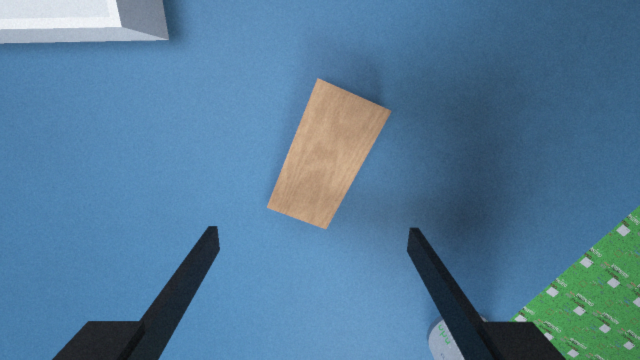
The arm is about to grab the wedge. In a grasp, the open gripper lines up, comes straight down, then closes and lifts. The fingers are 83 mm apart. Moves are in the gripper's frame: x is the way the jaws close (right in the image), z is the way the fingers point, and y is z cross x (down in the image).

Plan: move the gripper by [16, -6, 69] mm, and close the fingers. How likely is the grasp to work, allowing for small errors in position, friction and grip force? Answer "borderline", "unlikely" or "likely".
borderline

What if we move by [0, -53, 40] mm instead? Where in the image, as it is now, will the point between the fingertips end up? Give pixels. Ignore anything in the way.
[315, 107]

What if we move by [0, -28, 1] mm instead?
[314, 177]

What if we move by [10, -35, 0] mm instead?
[339, 160]

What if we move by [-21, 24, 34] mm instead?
[277, 244]
